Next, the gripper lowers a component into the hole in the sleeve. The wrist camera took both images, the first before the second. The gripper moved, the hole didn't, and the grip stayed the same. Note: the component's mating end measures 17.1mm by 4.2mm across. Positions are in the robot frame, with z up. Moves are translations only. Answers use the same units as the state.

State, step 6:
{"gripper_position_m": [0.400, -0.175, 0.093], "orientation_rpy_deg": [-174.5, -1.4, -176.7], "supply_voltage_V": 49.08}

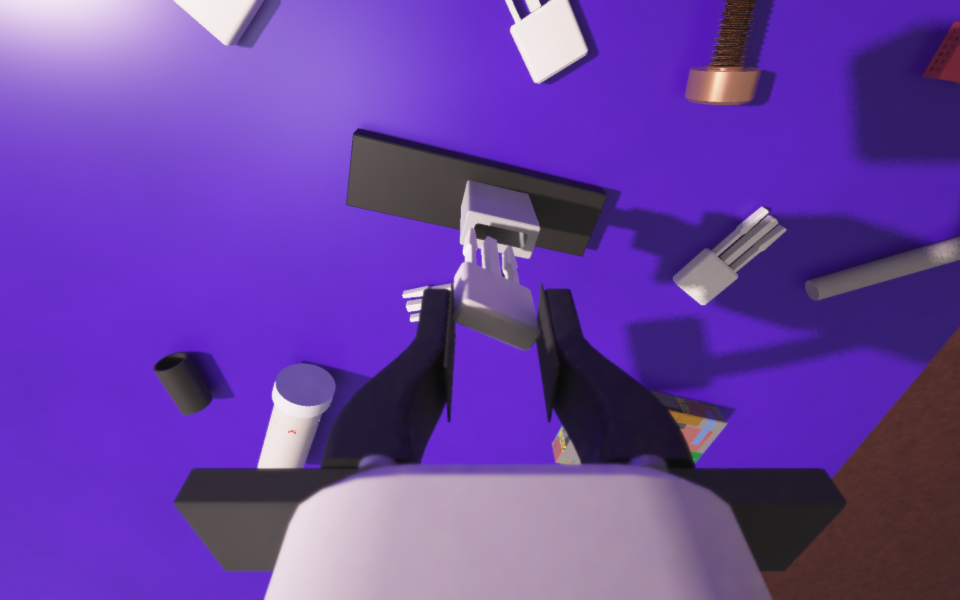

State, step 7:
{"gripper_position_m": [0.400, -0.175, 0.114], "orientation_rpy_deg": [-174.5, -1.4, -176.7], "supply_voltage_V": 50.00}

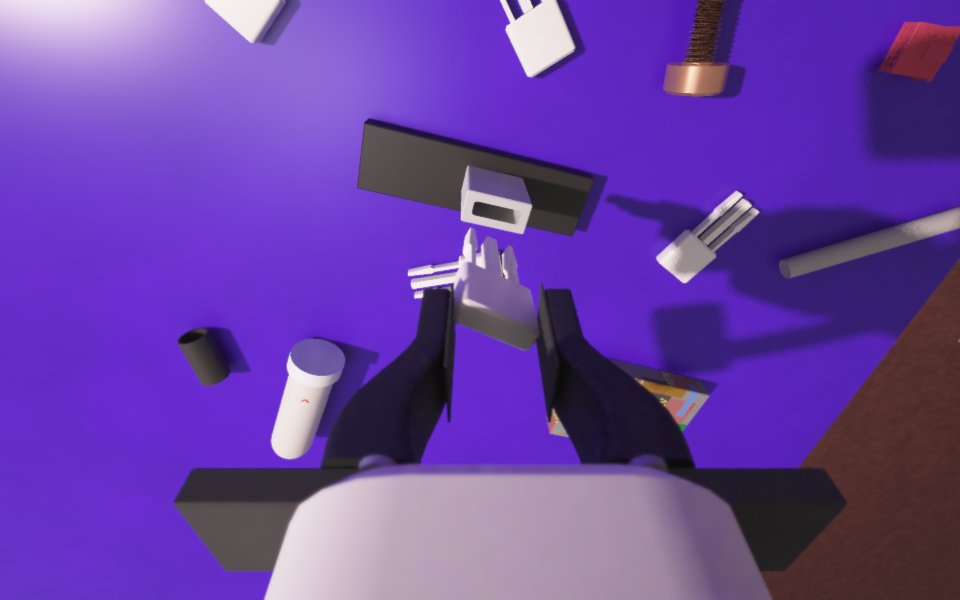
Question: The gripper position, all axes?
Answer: [0.400, -0.175, 0.114]
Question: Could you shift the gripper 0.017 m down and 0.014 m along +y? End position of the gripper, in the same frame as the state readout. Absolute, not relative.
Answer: [0.400, -0.161, 0.097]
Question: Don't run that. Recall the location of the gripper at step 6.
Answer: [0.400, -0.175, 0.093]
